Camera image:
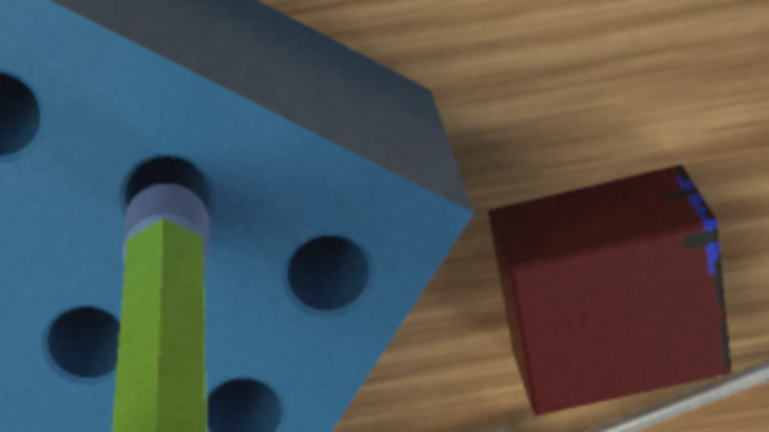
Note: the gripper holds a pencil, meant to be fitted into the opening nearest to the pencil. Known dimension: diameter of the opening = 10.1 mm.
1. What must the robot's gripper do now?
It's lined up and straight, so slide it straight in.
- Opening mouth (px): [167, 198]
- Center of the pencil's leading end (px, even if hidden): [166, 219]
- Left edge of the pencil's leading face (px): [134, 218]
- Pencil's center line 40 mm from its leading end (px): [161, 386]
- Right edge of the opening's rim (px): [209, 199]
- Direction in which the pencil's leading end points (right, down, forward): [0.00, -0.54, 0.84]
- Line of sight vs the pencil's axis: 24 degrees
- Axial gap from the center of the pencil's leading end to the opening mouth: 6.4 mm
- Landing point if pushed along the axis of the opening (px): [167, 197]
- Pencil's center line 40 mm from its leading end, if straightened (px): [163, 387]
